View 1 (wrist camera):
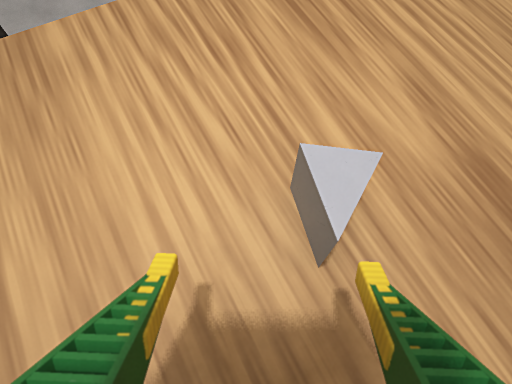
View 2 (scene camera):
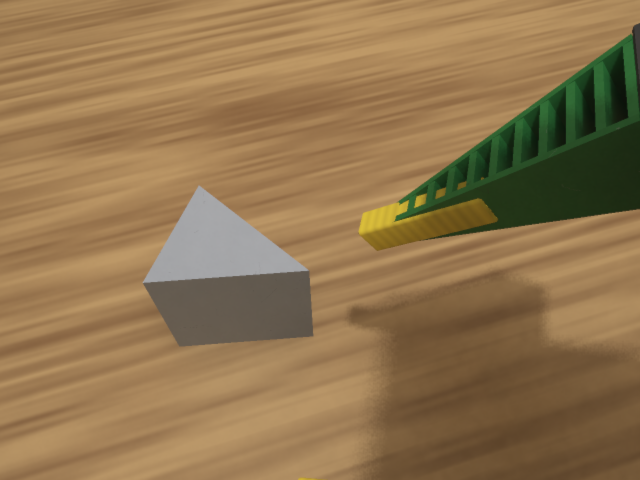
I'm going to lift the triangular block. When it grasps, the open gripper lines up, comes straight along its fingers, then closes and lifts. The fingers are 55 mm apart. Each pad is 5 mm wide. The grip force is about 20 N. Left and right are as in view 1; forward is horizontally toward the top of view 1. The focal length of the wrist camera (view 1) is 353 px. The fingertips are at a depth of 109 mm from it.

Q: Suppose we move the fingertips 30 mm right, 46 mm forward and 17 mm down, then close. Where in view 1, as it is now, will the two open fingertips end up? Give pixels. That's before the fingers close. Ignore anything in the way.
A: (269, 162) and (404, 167)

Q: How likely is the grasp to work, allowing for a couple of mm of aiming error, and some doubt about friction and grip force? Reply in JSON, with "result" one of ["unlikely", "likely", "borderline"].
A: {"result": "borderline"}

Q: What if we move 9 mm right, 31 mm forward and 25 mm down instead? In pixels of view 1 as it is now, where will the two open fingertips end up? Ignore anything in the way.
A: (219, 203) and (353, 208)

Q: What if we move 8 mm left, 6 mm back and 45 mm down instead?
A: (178, 302) and (309, 308)

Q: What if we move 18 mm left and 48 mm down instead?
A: (159, 289) and (286, 295)

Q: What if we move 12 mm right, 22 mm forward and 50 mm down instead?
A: (230, 242) and (348, 247)
